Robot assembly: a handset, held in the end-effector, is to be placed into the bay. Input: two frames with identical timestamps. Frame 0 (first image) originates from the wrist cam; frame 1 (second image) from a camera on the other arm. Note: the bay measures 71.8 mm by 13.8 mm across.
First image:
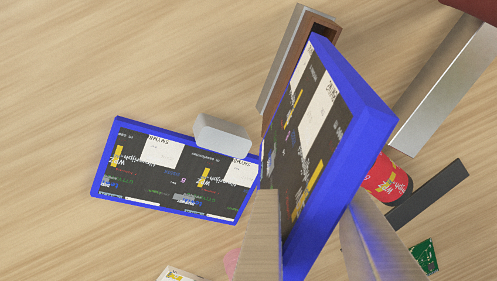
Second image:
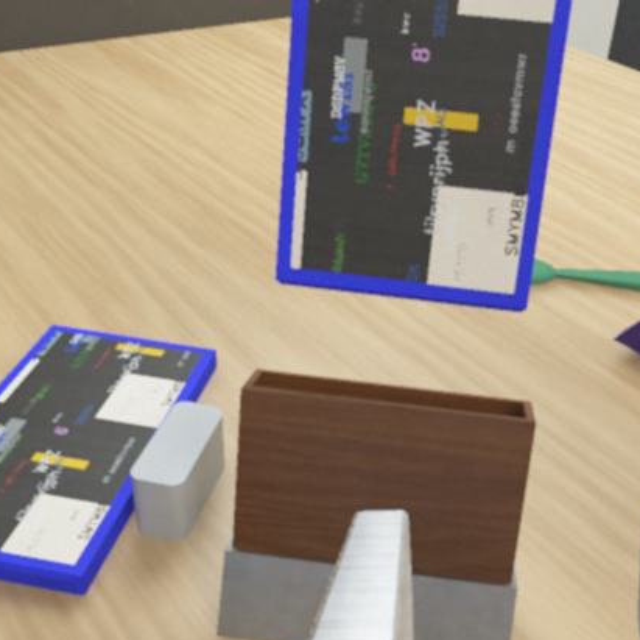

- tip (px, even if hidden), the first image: (291, 94)
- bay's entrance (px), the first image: (299, 86)
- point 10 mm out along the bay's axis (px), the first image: (300, 90)
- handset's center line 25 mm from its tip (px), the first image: (293, 109)
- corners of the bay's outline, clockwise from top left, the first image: (314, 21), (337, 30), (286, 143), (265, 135)
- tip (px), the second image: (400, 296)
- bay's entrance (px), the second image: (390, 394)
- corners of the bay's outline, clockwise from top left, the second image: (262, 371), (523, 402), (526, 418), (251, 385)
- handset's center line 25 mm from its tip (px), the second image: (410, 200)
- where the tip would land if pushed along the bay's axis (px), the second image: (391, 387)
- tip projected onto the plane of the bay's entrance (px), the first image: (289, 82)
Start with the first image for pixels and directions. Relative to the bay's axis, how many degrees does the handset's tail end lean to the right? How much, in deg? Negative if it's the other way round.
0
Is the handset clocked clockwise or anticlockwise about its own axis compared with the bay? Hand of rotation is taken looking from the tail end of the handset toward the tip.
clockwise
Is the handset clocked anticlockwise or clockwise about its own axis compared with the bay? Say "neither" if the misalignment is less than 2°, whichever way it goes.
neither
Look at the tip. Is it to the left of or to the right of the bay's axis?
left
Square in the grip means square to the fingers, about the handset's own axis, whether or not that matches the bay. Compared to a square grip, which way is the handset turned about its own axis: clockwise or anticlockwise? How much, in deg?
25° clockwise
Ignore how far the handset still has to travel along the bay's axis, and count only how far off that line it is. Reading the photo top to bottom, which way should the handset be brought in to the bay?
Toward the bottom
